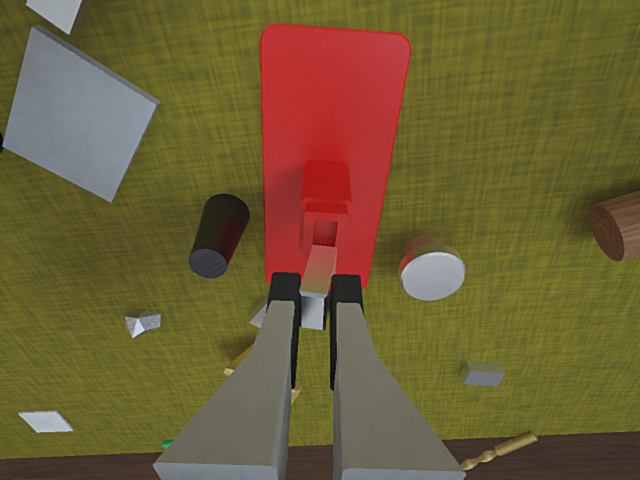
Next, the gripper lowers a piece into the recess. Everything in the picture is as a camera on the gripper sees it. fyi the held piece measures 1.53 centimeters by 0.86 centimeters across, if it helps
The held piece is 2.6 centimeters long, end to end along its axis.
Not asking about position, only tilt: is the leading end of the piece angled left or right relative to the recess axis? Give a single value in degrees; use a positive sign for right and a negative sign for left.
8
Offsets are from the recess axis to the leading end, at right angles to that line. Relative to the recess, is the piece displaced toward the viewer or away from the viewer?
Toward the viewer
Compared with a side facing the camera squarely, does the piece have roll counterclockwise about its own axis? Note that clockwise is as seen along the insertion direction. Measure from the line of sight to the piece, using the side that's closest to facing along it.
yes
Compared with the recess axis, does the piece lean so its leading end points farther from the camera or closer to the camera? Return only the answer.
farther
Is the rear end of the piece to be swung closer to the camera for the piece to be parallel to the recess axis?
no
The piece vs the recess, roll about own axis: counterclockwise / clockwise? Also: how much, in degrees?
2° counterclockwise
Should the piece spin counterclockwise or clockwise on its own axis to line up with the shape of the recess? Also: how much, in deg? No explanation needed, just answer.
2° clockwise
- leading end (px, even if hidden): [324, 261]
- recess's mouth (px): [324, 237]
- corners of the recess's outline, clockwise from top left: [314, 220], [338, 221], [334, 254], [311, 252]
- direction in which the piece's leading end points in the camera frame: [0.15, -0.56, 0.82]
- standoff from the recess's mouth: 17.4 mm
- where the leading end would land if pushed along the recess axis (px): [324, 233]
